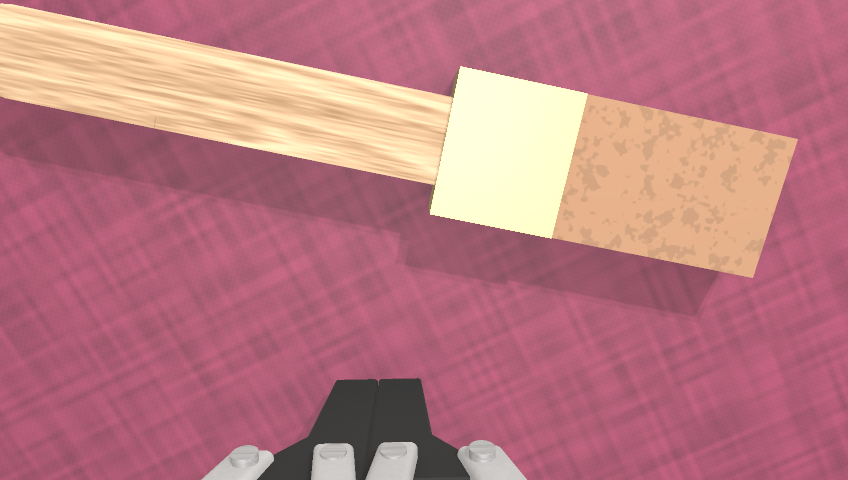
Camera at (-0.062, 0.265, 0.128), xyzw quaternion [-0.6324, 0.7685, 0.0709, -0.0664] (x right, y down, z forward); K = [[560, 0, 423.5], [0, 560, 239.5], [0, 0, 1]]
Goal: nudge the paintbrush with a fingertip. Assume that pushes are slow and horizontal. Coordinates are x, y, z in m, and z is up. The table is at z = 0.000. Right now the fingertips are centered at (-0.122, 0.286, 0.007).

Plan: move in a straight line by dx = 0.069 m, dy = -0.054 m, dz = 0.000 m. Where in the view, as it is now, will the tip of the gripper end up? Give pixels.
(564, 52)

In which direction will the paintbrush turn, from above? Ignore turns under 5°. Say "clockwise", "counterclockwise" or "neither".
counterclockwise

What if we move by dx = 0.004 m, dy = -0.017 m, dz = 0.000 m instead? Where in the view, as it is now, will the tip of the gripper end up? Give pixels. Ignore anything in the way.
(445, 373)
